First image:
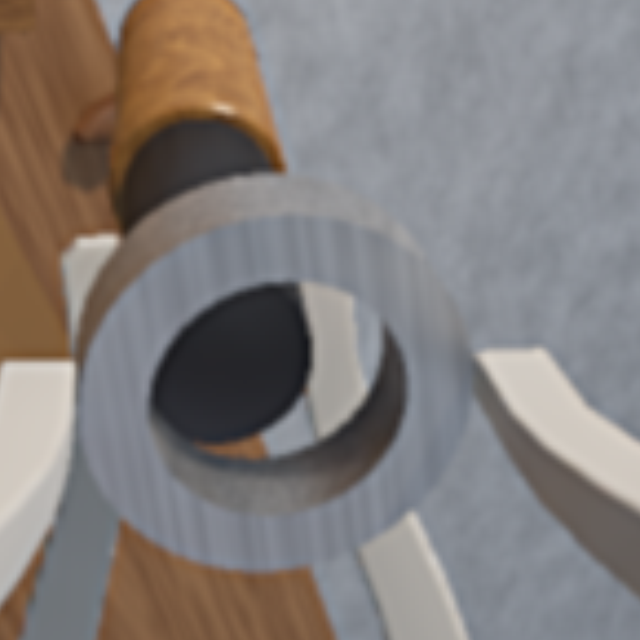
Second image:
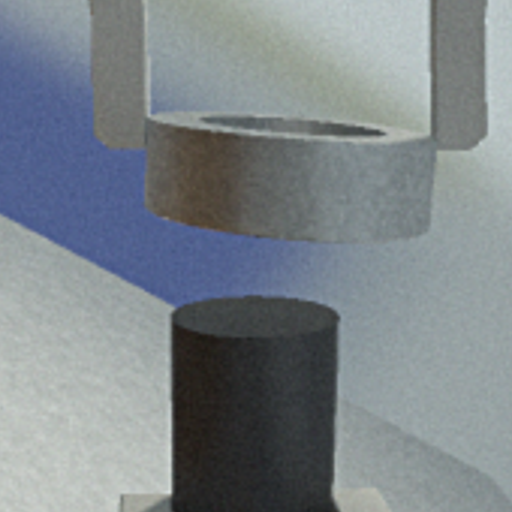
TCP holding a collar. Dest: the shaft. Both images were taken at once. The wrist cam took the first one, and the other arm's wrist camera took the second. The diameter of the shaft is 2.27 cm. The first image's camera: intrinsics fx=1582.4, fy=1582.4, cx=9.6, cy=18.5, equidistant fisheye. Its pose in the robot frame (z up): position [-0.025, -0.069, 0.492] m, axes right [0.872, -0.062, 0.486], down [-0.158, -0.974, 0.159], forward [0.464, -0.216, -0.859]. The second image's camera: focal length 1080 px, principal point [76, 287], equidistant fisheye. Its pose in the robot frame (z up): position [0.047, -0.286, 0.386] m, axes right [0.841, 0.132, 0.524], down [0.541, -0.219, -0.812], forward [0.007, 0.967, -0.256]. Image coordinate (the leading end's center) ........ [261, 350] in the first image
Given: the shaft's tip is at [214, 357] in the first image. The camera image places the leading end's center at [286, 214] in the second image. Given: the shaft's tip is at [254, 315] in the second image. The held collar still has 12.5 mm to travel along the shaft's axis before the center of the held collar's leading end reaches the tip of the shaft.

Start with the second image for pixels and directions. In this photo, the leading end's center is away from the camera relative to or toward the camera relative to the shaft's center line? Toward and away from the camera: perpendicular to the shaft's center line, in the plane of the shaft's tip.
away

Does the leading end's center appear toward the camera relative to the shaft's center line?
no

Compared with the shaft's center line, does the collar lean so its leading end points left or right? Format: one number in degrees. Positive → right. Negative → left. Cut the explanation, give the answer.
-4

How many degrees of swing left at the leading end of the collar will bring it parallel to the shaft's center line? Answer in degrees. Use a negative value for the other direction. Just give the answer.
-4

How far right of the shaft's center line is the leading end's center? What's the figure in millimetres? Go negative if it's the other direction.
+4

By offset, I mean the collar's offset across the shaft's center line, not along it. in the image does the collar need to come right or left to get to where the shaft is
left

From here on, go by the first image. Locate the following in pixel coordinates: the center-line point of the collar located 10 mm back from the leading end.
[276, 392]

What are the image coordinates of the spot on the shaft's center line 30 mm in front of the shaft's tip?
[226, 488]

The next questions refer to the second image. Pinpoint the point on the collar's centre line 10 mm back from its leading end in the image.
[292, 141]

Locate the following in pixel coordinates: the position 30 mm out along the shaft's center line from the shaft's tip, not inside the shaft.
[253, 88]

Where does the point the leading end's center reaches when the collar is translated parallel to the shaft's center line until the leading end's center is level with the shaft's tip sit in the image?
[286, 303]

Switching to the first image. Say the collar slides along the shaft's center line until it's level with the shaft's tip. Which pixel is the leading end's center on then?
[254, 303]

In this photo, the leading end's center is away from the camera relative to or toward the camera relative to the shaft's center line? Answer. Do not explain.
toward

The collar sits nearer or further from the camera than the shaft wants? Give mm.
Nearer, 6 mm.
